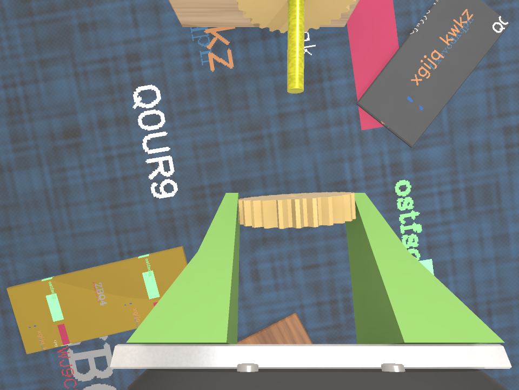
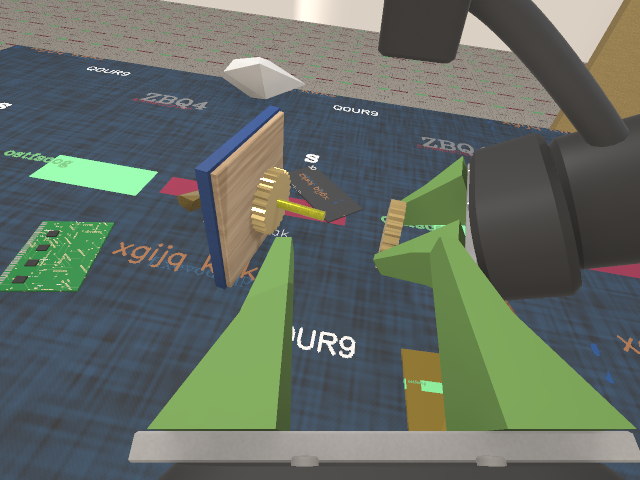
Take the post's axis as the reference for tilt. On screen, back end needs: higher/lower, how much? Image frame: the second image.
Lower, 3°
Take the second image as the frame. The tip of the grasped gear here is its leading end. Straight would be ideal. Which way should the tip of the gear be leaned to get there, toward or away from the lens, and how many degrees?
Away from the lens, 2°
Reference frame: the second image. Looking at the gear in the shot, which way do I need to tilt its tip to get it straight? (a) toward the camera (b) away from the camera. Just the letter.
b
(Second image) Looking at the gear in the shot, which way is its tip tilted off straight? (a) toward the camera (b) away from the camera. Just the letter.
a
